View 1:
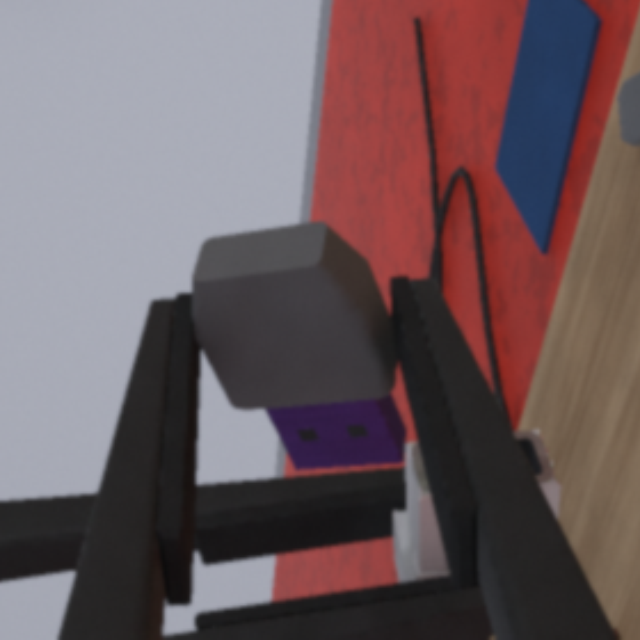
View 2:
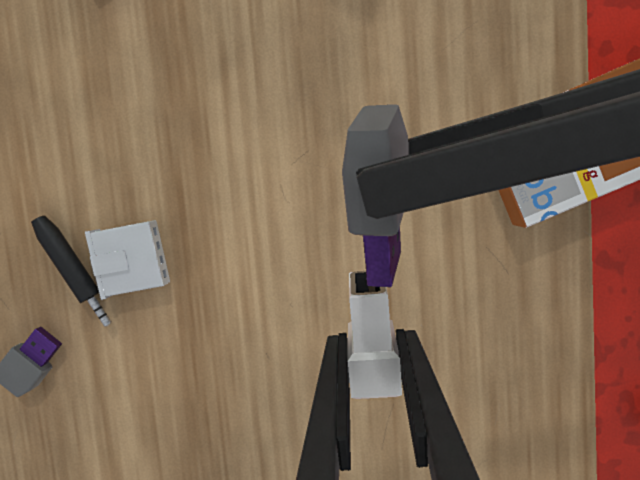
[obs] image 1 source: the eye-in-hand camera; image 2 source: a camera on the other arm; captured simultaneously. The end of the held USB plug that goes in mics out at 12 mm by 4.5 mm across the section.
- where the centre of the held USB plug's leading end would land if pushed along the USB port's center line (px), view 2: (387,307)
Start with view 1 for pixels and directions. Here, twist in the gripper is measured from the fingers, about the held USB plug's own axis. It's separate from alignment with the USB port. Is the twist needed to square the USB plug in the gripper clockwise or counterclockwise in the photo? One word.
counterclockwise
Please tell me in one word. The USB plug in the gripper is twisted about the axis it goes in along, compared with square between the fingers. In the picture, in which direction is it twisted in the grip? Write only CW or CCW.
CW
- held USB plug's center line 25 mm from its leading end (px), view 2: (376,141)
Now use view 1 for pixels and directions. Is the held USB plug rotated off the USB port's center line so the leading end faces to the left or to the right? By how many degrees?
right, 14.9°
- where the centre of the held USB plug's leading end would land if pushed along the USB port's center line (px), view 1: (354,500)
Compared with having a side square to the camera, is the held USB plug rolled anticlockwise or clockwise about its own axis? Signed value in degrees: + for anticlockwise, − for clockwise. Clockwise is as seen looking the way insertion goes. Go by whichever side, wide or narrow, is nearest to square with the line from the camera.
-26.0
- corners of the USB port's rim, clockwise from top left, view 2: (354,273), (377,271), (380,291), (355,293)
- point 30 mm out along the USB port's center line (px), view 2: (356,145)
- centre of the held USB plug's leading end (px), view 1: (351,450)
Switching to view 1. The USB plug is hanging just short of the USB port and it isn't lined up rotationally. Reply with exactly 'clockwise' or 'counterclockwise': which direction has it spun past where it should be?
clockwise
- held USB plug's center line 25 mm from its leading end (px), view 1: (273,282)
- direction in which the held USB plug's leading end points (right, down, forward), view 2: [0.12, 0.85, 0.50]
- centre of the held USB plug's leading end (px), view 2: (385,268)
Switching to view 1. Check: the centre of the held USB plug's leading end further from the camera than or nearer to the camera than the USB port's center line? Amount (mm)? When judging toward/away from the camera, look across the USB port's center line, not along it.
nearer, 6.1 mm
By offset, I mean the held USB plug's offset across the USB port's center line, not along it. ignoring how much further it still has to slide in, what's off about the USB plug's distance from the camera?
it's too close
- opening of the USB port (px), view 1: (481,461)
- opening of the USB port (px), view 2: (367,281)
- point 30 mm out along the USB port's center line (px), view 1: (487,255)
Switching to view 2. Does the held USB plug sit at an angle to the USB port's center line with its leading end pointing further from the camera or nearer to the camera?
further
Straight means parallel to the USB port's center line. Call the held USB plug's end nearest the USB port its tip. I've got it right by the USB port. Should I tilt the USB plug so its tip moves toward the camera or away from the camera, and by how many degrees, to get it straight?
Tip toward the camera, 15.0°
